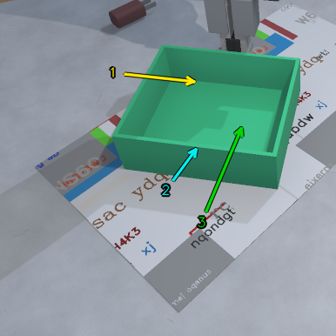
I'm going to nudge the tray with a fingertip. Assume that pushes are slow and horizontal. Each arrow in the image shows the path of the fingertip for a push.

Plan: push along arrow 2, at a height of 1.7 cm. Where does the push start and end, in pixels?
From (173, 180) to (196, 149)

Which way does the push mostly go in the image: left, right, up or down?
up

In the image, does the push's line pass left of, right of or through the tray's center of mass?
Through it

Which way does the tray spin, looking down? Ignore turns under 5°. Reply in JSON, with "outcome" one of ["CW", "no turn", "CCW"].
{"outcome": "no turn"}
